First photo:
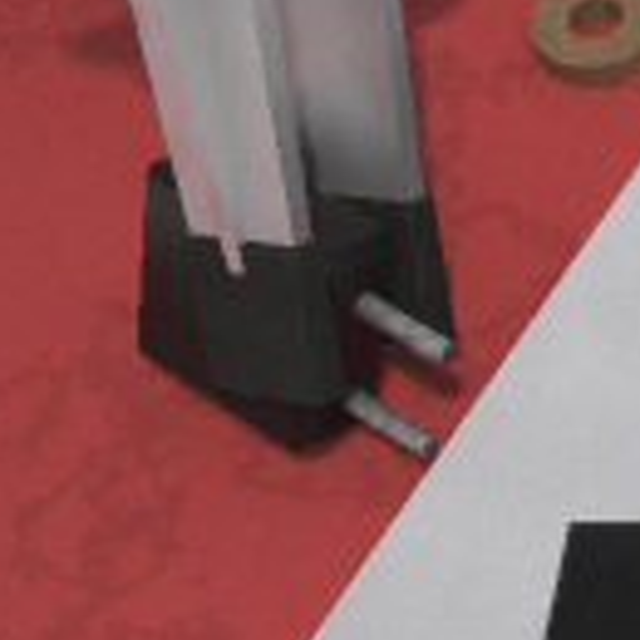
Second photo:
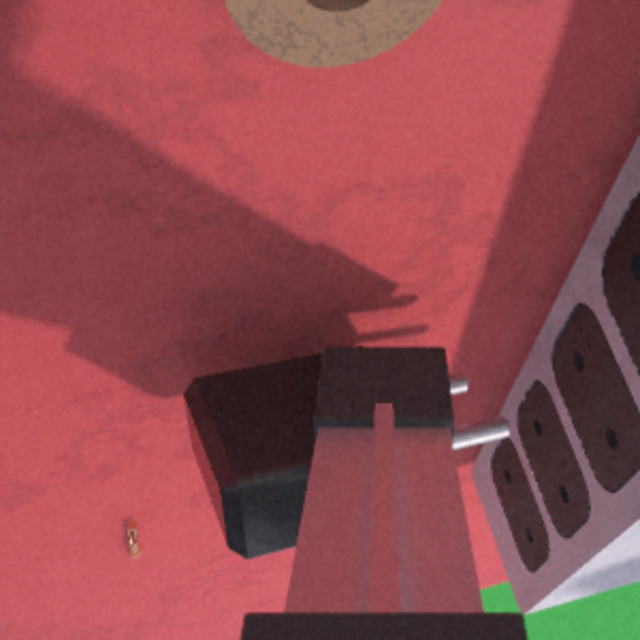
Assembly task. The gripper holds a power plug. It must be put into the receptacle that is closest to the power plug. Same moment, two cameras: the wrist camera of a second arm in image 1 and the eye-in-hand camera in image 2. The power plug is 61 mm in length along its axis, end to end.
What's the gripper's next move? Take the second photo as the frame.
Swing the power plug's back end 7 degrees away from the camera, pivoting on its tip. Twist it 32 degrees clockwise, as seen from its back end. Shift the power plug 4.7 mm down in the image and 3.5 mm towards the camera. Then guide it straight in.
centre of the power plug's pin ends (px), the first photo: [440, 403]
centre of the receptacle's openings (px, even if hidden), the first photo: [558, 429]
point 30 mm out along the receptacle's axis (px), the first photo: [401, 362]
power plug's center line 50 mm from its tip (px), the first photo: [219, 268]
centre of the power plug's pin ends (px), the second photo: [484, 403]
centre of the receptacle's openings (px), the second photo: [594, 399]
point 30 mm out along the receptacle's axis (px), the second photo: [464, 431]
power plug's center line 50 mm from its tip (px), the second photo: [258, 454]
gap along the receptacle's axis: 23.2 mm
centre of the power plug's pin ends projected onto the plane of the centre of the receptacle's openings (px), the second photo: [583, 380]
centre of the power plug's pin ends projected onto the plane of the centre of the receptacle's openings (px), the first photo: [559, 454]
